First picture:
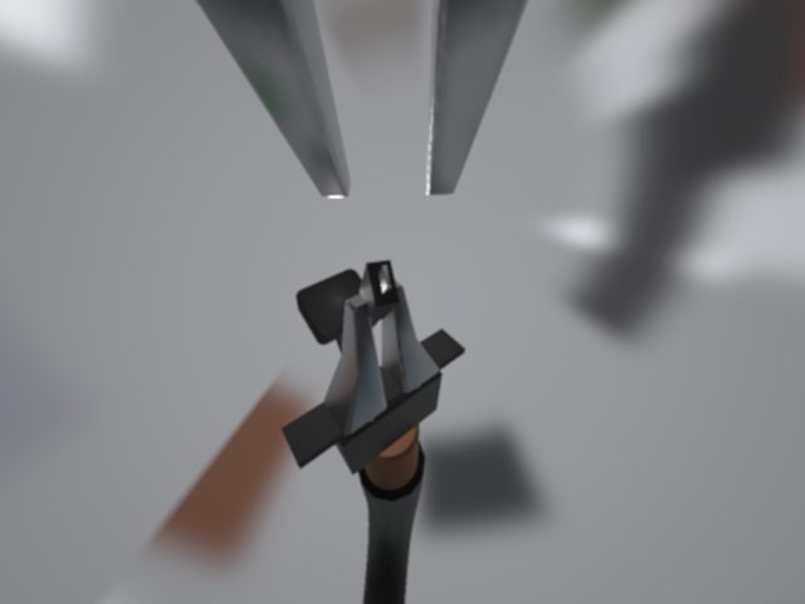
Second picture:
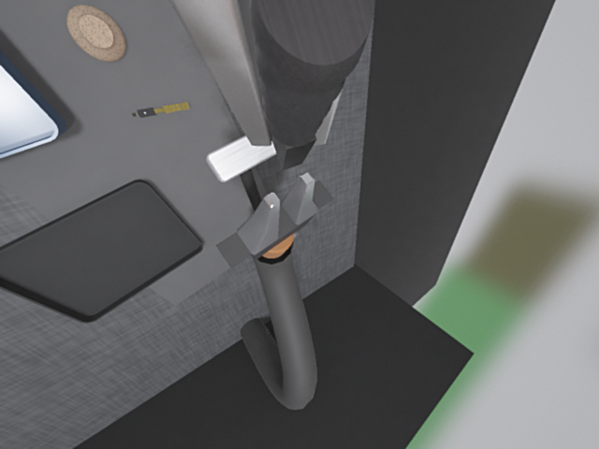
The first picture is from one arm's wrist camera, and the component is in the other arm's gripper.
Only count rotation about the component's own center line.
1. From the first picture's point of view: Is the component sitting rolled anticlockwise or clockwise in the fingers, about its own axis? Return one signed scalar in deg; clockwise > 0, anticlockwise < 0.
18

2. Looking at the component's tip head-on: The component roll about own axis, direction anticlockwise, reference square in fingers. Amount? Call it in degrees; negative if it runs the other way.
-18

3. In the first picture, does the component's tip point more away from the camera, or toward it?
toward

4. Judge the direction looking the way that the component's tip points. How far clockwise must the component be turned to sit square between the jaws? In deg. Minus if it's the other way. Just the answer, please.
18
